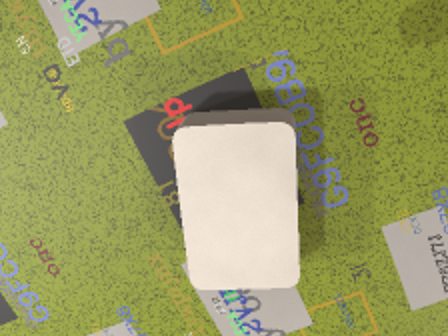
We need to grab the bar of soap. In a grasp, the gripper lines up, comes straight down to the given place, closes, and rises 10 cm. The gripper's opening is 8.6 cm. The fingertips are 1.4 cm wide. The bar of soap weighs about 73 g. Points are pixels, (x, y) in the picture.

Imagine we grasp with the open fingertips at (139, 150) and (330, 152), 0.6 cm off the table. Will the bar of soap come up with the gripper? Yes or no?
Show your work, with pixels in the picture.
Way in: clear.
The fingers overlap it by 1.7 cm from their tips.
Width at the pads: 5.1 cm
Once gripped, the pads press on it about 5° from head-on.
Weight: about 73 g
Center of mass: (240, 201), 2.3 cm horizontally from the middle of where it's gripped
The pads can hold that.
Answer: Yes
